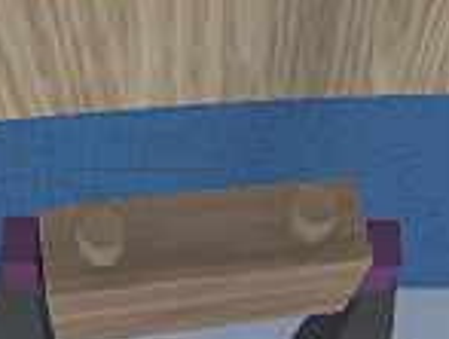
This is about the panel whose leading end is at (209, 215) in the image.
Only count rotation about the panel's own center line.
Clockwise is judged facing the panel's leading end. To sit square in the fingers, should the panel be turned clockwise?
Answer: yes

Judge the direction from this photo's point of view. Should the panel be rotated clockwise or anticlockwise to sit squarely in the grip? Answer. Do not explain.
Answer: clockwise

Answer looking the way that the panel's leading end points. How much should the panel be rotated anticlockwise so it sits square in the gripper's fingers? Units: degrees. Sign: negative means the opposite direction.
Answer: 8
